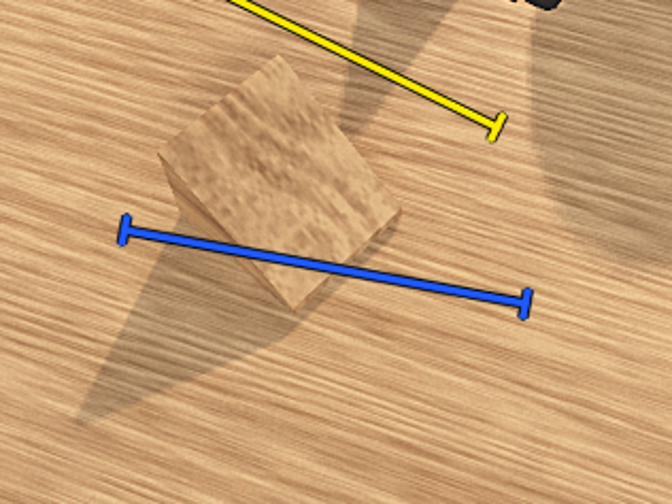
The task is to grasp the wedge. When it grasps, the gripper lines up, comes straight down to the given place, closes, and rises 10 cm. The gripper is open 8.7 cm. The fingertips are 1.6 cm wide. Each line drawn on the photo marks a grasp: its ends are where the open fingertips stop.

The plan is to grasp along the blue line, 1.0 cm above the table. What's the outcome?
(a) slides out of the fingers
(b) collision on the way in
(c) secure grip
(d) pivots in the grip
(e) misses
a
